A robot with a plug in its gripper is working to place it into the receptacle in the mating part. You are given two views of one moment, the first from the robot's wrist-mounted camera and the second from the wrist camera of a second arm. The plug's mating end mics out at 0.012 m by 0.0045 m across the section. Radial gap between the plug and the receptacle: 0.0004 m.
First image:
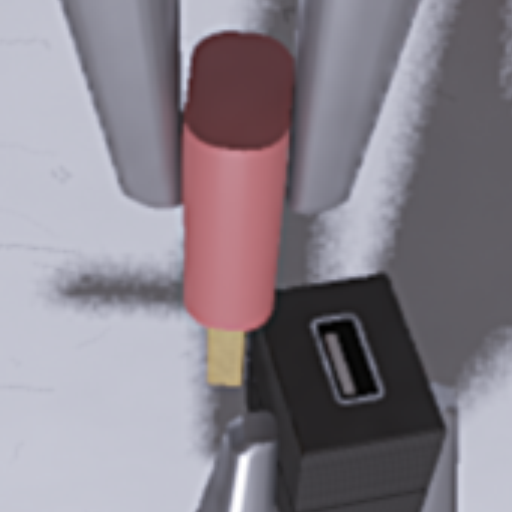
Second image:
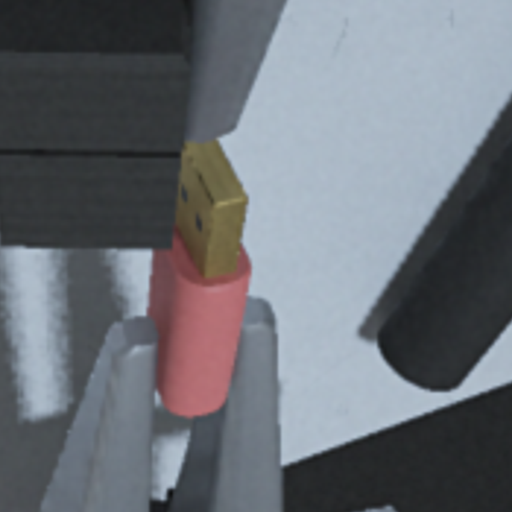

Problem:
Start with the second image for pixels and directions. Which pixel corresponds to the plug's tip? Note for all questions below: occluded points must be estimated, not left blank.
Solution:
(214, 167)
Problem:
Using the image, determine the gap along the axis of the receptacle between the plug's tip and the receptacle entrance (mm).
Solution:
2.6 mm
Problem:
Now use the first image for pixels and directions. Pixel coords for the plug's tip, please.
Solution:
(227, 345)
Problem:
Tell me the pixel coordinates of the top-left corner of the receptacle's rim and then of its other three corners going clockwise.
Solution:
(314, 322), (353, 316), (381, 394), (341, 401)
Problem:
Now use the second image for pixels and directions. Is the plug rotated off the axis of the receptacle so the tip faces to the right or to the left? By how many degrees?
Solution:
0°
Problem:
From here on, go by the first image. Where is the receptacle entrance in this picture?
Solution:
(347, 358)
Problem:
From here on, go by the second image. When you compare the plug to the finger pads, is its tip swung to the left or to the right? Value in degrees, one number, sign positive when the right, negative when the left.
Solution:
1
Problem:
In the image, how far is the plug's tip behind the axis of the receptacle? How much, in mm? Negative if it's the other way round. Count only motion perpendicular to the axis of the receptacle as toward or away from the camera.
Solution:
4.0
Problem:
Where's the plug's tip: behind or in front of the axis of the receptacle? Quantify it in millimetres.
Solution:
behind, 4.0 mm
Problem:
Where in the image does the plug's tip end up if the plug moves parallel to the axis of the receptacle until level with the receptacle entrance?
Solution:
(216, 149)
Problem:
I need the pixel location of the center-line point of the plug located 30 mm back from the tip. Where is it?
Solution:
(189, 339)
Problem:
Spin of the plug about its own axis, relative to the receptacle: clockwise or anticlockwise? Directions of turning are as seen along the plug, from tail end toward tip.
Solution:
clockwise
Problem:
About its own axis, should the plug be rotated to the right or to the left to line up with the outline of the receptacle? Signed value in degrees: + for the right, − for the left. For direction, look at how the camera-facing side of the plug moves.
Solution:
-18
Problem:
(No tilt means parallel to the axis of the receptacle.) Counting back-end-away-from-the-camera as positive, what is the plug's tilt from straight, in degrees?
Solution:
-2 degrees
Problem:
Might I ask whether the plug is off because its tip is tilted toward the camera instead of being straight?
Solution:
No
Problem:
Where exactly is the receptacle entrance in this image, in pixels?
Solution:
(86, 165)
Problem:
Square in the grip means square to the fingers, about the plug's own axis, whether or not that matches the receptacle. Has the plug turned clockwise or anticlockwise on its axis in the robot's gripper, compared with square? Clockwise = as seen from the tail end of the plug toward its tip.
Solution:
clockwise
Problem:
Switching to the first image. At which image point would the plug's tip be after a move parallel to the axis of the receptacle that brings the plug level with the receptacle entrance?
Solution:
(226, 359)
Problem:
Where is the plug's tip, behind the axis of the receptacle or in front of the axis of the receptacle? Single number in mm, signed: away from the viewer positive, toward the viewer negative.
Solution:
-2.2
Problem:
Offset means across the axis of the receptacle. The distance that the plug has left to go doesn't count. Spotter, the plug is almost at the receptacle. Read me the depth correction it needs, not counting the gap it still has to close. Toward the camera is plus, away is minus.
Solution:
-2.2 mm
